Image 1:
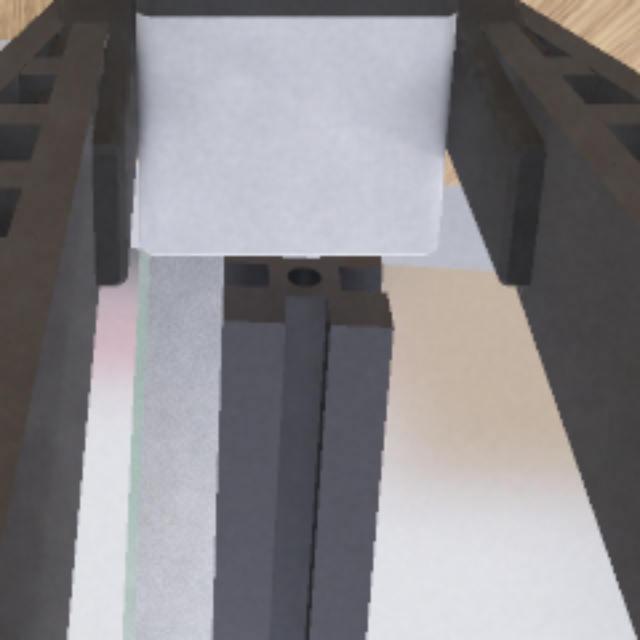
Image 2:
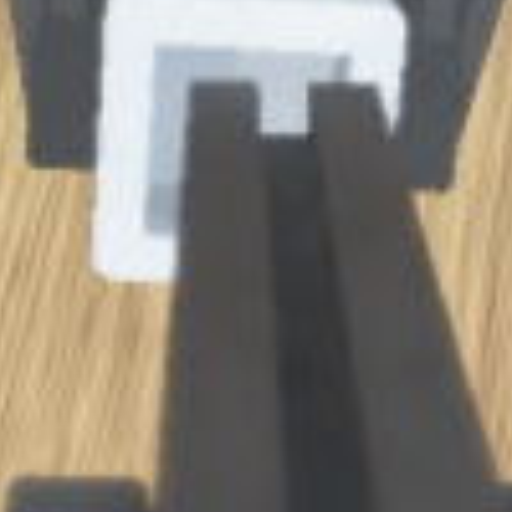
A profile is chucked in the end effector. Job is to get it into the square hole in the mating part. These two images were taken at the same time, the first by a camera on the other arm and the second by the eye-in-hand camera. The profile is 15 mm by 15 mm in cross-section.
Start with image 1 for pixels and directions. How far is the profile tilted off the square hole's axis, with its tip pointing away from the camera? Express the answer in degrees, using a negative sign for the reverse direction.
0
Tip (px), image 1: (304,276)
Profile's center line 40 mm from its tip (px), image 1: (285,607)
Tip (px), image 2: (280,174)
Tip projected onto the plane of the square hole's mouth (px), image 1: (307,185)
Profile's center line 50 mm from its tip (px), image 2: (296,357)
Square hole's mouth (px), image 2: (246,146)
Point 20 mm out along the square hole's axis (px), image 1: (274,369)
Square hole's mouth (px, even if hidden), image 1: (279,185)
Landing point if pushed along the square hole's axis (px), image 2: (276,148)
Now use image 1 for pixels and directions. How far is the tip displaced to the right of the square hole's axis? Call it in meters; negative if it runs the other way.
0.003
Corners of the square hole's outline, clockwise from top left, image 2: (154,42), (352,54), (335,248), (142,236)
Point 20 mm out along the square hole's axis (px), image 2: (252,202)
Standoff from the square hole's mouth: 0.010 m
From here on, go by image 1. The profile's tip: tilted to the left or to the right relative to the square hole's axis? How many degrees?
Right, 1°
